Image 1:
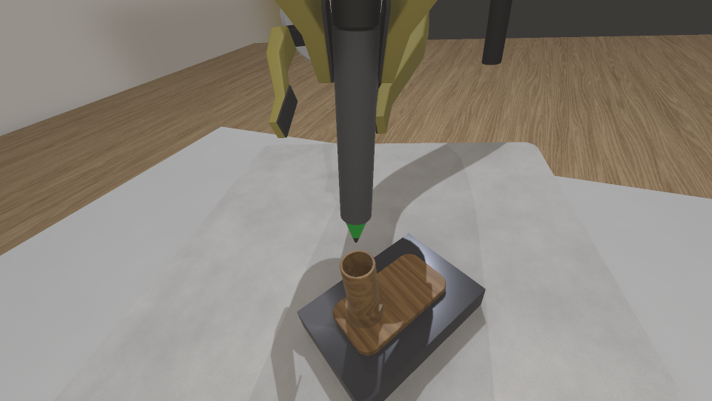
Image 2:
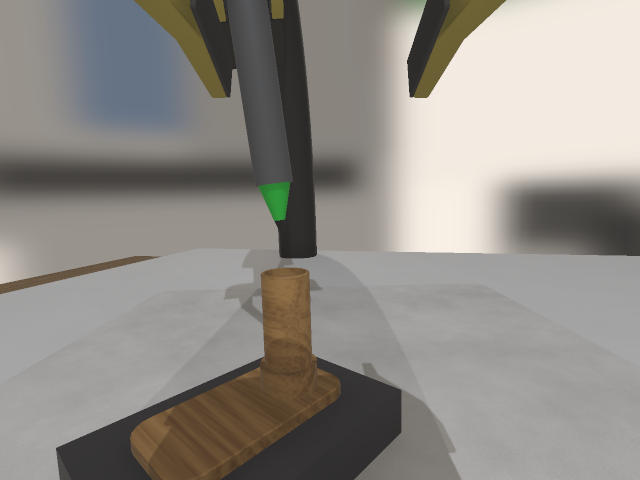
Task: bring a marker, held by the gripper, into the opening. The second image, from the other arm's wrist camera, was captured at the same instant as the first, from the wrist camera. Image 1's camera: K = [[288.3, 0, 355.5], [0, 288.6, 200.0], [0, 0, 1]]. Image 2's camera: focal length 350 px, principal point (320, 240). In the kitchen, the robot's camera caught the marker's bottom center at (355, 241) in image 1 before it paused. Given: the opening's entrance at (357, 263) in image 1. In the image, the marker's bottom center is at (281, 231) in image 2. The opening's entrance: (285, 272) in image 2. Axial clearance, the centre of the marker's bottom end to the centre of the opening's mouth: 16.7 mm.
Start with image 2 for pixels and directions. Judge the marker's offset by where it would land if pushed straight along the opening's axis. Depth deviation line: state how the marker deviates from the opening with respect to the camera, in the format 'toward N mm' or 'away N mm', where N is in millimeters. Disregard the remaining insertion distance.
toward 1.1 mm

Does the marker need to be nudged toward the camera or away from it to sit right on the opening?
Away from it

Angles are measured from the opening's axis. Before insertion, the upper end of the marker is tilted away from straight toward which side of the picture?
Left

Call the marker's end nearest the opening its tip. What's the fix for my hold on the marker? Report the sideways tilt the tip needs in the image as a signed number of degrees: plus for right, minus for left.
-6°

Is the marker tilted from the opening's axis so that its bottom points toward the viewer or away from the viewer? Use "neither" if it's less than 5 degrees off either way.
neither
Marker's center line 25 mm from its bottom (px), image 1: (355, 204)
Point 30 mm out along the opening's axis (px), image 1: (350, 224)
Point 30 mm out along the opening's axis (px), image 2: (282, 197)
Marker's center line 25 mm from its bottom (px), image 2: (271, 168)
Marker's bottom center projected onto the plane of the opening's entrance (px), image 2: (283, 272)
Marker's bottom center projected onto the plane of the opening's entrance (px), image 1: (359, 262)
